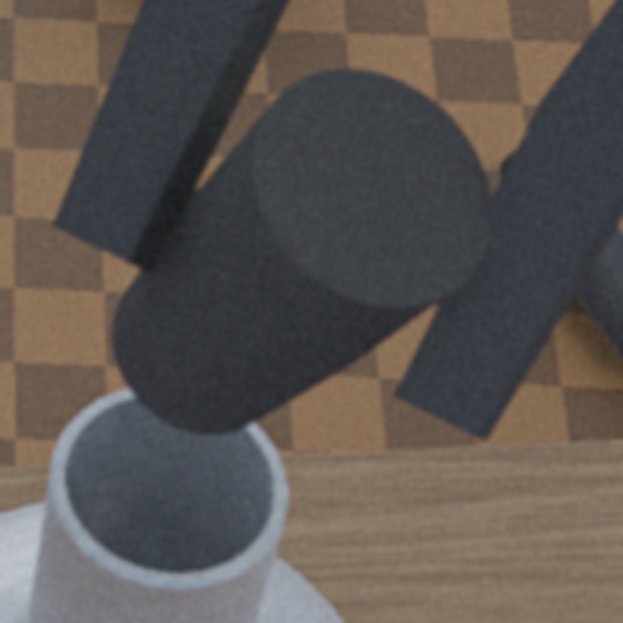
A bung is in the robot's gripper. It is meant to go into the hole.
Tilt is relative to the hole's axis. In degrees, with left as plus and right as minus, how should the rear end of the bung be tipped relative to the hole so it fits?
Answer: +18°

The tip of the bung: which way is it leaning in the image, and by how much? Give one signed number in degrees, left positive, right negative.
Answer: 18°

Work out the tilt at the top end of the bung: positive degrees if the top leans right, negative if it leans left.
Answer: +18°

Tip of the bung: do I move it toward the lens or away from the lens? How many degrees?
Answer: Toward the lens, 9°

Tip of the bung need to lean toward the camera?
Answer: Yes

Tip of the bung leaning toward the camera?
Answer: No
